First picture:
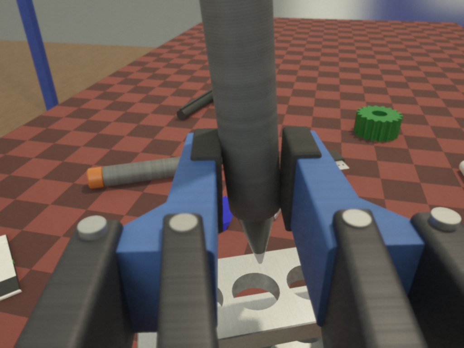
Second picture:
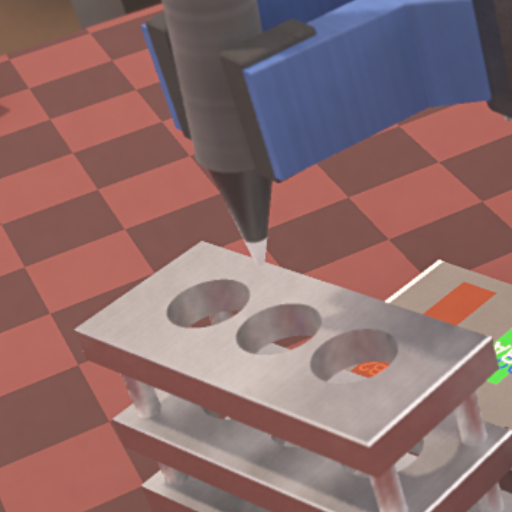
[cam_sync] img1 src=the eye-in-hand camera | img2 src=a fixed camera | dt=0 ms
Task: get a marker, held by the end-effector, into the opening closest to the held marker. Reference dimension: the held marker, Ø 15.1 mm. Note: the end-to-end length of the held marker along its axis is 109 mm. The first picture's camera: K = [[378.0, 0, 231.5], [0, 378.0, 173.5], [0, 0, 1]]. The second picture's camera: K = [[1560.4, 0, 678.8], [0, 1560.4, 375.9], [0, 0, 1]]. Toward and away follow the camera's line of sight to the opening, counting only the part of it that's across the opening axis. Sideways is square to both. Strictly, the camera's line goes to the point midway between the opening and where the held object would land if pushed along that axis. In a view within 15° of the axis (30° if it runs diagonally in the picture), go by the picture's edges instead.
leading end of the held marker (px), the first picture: [260, 262]
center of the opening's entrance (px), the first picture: [255, 290]
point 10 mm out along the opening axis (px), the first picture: [256, 269]
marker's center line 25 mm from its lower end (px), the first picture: [254, 203]
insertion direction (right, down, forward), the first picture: [0.01, 0.86, 0.52]
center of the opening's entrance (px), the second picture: [278, 328]
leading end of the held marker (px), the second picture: [260, 263]
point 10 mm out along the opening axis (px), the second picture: [265, 286]
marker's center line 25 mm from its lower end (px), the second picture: [238, 148]
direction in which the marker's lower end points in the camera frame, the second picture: [-0.01, 0.77, 0.63]
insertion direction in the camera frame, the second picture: [0.11, 0.78, 0.61]
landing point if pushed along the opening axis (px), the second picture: [280, 324]
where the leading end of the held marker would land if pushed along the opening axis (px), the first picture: [258, 292]

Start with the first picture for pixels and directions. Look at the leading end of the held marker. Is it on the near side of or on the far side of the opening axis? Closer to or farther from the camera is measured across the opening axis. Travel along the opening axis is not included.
near side

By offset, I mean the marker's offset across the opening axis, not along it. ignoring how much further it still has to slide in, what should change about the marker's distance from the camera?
make it farther

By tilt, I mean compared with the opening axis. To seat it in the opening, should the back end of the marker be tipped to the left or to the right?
right

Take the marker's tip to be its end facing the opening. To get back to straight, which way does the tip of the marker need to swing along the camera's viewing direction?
Toward the camera

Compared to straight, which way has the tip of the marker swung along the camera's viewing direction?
Away from the camera

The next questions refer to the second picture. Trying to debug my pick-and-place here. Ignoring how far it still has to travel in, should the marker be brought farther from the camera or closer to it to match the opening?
Closer

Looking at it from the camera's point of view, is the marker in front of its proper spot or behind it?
behind

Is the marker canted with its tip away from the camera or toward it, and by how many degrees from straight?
Tip away from the camera, 3.5°

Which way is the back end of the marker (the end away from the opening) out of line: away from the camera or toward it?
Toward it

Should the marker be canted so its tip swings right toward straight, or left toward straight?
Right

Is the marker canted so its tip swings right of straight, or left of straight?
Left
